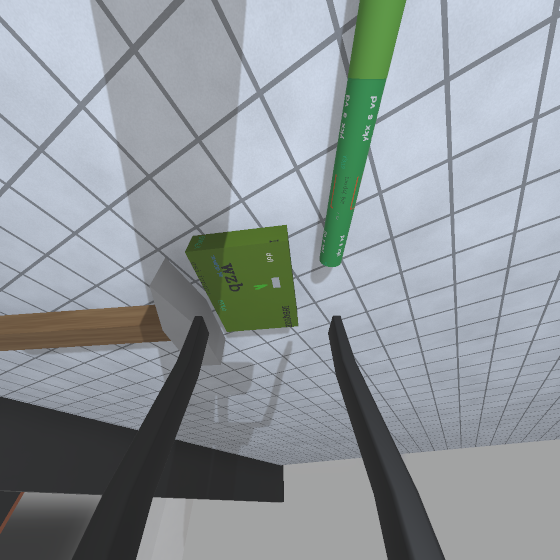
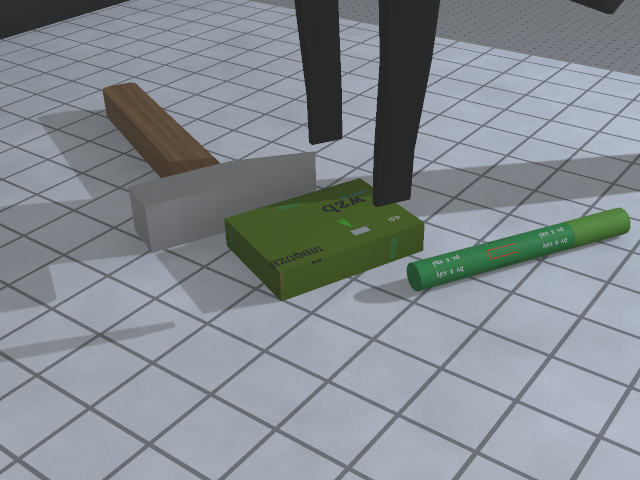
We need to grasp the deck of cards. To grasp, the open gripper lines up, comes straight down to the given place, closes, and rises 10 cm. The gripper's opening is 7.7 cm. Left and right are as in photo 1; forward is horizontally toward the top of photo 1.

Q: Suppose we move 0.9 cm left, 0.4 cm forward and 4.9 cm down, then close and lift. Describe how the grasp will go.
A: A finger hits the deck of cards on the way in.

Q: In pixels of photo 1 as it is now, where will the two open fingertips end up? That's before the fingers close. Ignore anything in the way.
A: [207, 268] and [308, 267]

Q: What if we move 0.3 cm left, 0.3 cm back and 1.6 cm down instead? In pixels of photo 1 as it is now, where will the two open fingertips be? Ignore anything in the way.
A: [208, 308] and [320, 307]

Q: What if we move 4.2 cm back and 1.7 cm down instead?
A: [222, 337] and [318, 337]

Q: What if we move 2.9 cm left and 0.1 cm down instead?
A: [160, 324] and [284, 323]

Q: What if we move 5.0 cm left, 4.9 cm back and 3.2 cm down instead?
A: [170, 327] and [258, 326]

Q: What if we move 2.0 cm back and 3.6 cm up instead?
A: [200, 399] and [335, 398]

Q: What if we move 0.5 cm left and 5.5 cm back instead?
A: [215, 365] and [313, 364]

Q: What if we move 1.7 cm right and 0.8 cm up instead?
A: [231, 336] and [360, 336]
